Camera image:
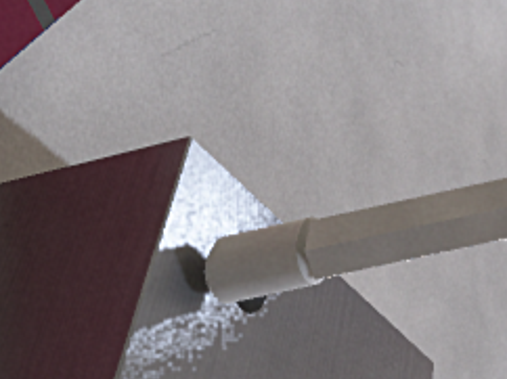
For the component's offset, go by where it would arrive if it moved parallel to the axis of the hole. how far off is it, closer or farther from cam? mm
closer, 9.0 mm
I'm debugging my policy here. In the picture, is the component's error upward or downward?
Upward
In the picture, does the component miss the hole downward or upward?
It misses upward in the picture.
